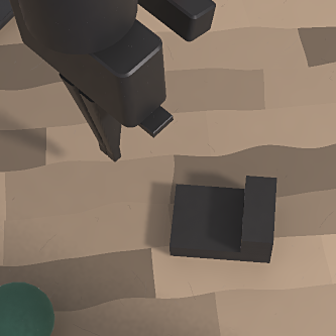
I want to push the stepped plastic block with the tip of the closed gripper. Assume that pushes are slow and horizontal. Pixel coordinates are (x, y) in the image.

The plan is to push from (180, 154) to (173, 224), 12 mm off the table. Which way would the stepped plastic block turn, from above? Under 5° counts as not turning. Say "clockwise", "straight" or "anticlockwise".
anticlockwise
